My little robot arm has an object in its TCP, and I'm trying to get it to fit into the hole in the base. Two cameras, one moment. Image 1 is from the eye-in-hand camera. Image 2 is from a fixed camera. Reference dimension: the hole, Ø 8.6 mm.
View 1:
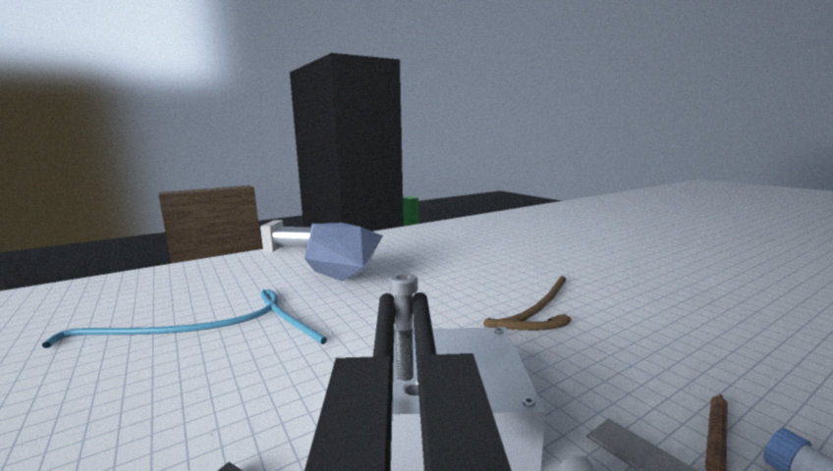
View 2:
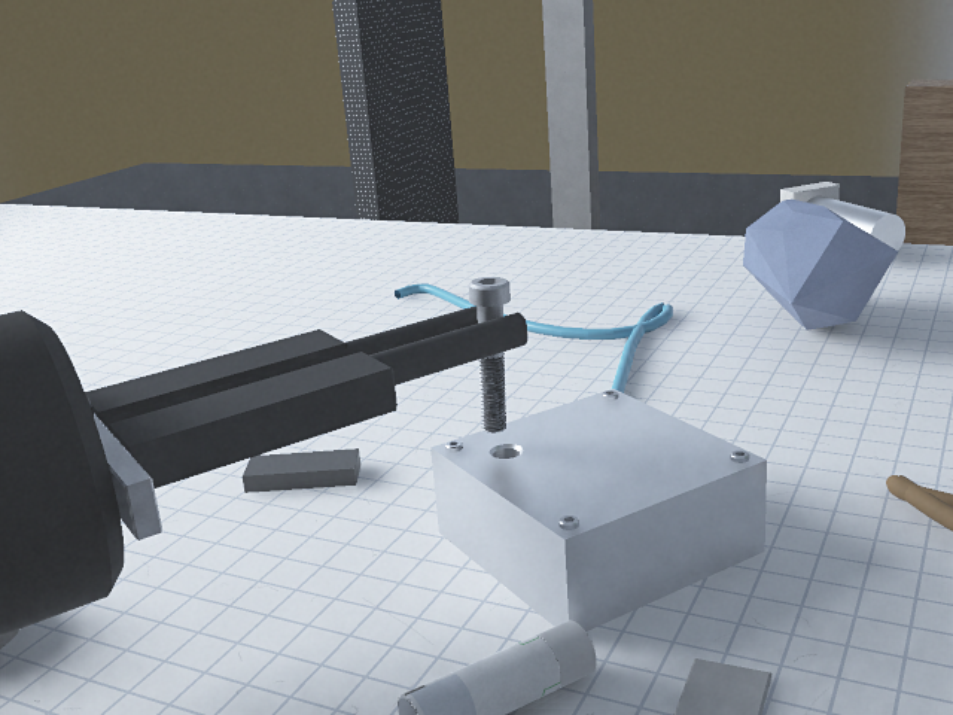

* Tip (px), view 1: [404, 377]
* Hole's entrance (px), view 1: [414, 388]
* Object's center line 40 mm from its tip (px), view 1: [403, 293]
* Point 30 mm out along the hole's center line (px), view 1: [413, 329]
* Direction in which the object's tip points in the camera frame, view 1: [0.01, 0.98, 0.22]
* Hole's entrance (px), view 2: [506, 451]
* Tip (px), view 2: [494, 428]
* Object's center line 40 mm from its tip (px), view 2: [490, 305]
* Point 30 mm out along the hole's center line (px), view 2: [499, 361]
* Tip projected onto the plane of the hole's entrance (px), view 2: [495, 448]
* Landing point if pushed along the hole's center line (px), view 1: [405, 390]
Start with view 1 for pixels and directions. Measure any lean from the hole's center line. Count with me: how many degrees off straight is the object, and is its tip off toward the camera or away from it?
2 degrees, toward the camera.
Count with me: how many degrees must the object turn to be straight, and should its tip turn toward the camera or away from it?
2 degrees, away from the camera.
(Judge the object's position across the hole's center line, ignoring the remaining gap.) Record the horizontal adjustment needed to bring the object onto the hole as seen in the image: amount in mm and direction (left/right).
4 mm right
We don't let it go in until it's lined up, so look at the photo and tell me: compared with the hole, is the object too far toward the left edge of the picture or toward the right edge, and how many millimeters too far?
Toward the left edge, 4 mm
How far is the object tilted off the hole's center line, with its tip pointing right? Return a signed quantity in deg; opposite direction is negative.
0
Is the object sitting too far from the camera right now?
No
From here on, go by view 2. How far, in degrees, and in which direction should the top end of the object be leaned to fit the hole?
2° to the left
